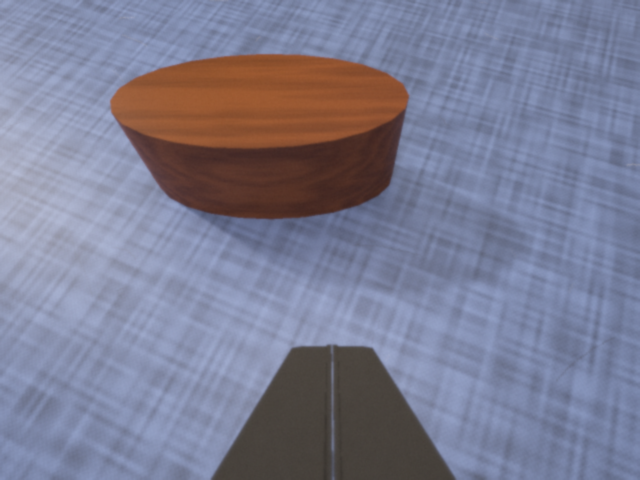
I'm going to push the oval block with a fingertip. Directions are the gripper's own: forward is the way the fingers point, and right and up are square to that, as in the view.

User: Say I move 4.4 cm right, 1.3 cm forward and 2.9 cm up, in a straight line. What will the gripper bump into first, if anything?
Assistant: Nothing
